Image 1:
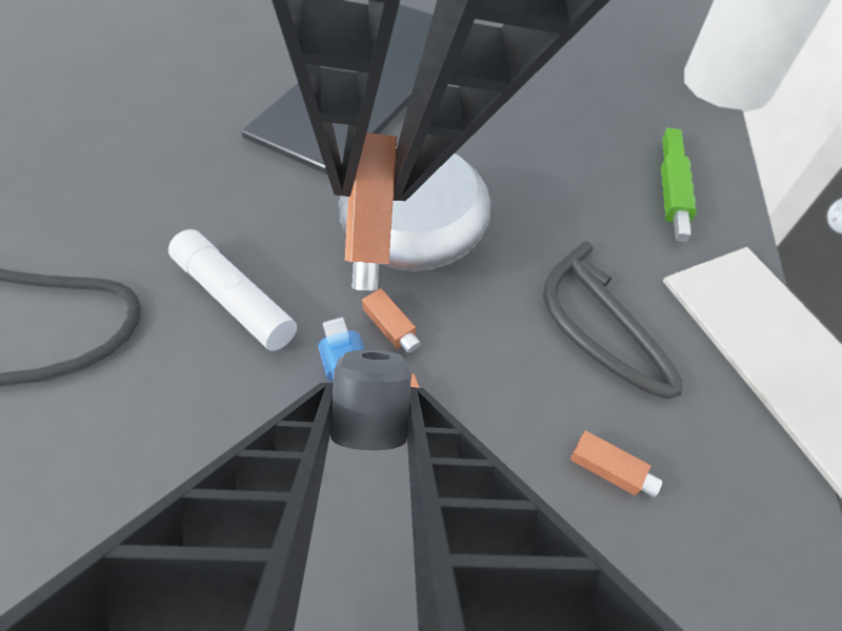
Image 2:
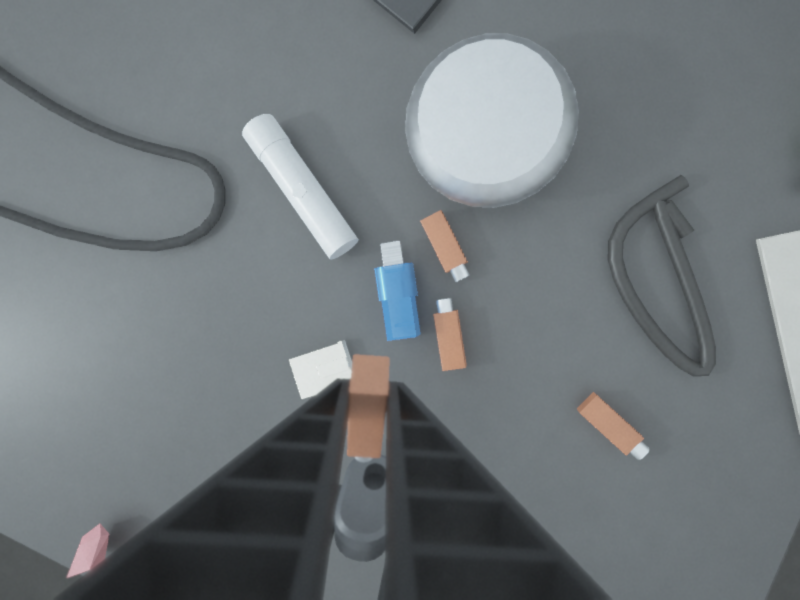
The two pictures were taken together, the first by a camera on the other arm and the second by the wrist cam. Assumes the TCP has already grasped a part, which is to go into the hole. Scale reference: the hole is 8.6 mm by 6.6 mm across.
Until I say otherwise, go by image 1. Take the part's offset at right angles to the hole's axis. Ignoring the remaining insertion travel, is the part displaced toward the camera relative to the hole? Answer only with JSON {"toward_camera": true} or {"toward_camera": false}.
{"toward_camera": true}
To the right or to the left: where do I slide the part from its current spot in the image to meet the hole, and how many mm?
To the right, 3.6 mm
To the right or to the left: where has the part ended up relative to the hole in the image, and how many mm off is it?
To the left, 3.6 mm
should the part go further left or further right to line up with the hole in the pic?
further right
